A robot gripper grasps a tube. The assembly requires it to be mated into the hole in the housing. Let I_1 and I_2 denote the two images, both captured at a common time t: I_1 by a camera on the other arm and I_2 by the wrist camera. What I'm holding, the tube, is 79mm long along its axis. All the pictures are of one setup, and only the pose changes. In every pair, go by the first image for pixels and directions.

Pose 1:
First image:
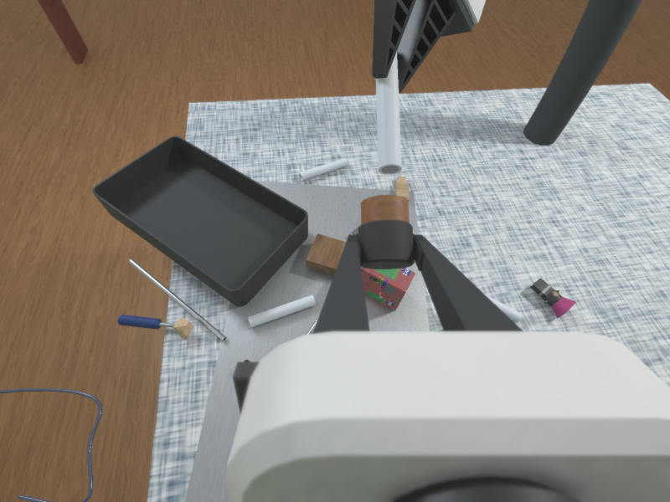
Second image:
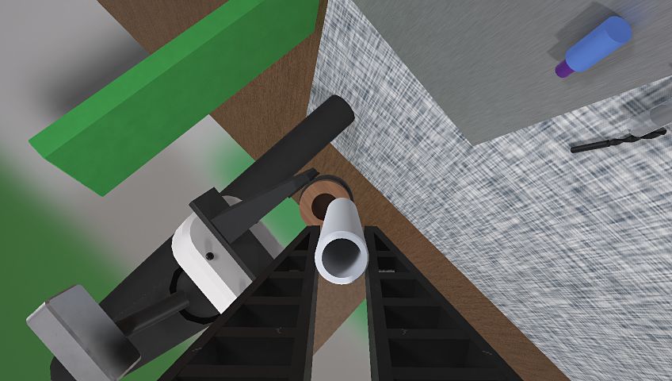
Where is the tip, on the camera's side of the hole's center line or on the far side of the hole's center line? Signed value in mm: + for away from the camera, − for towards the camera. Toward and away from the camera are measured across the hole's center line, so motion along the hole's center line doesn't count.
7
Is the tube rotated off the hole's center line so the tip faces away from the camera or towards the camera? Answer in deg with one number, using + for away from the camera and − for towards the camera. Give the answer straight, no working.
0
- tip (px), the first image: (390, 169)

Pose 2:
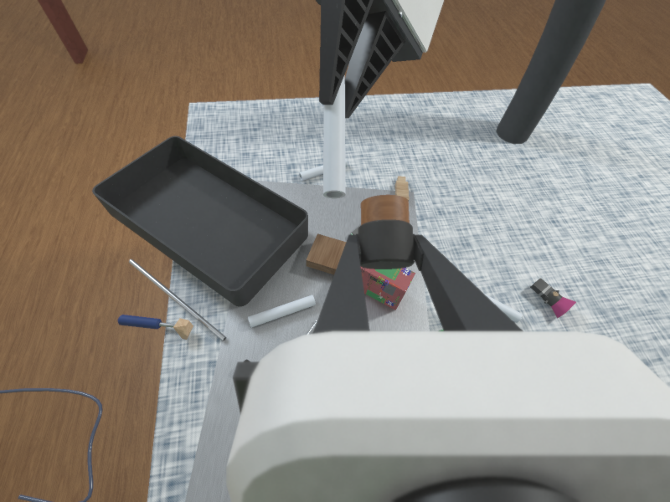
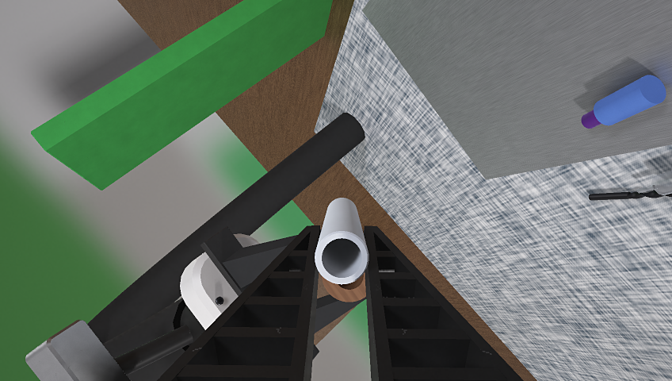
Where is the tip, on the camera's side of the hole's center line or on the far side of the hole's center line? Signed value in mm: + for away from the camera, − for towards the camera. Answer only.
13
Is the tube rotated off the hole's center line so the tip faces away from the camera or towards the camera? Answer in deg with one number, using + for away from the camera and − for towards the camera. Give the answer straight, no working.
0
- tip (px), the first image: (334, 194)

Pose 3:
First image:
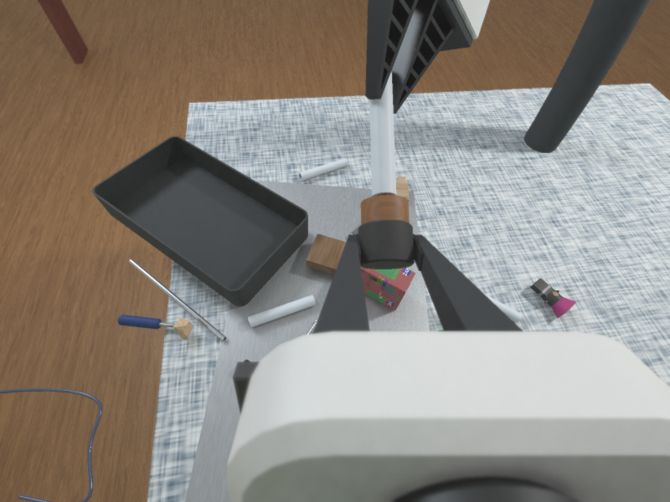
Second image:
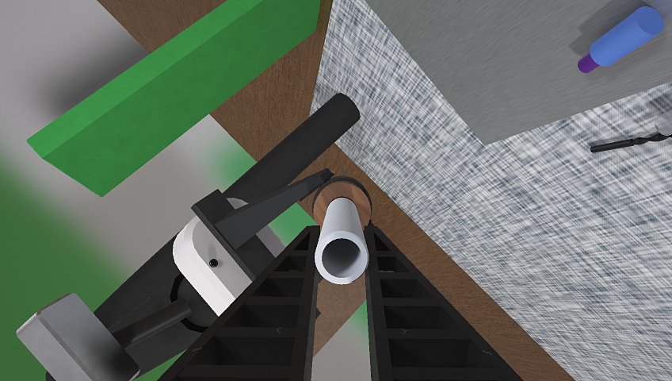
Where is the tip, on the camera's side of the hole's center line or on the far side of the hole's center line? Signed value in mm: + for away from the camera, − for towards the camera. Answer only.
0
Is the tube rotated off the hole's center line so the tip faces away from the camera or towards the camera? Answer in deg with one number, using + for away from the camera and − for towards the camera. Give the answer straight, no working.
0
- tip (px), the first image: (384, 196)

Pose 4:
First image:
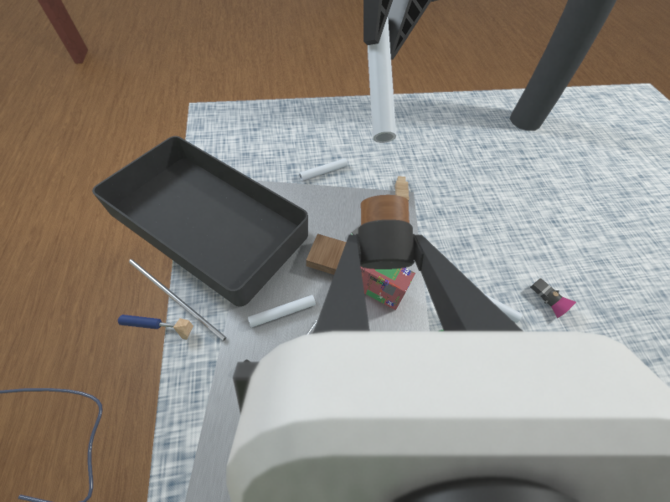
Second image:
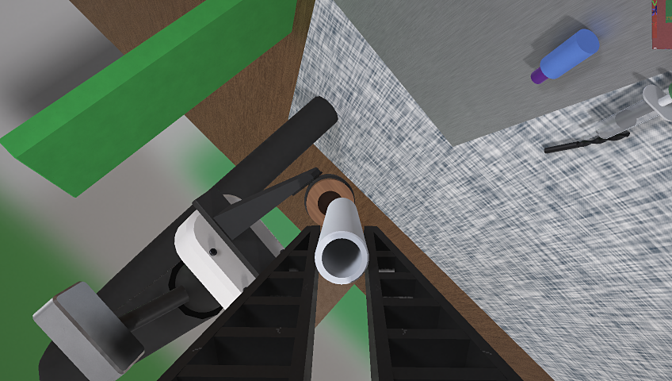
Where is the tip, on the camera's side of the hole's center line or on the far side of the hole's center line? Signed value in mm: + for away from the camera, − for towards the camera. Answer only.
4
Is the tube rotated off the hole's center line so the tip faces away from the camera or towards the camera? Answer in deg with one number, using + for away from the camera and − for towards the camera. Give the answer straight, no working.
3
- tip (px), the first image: (384, 137)
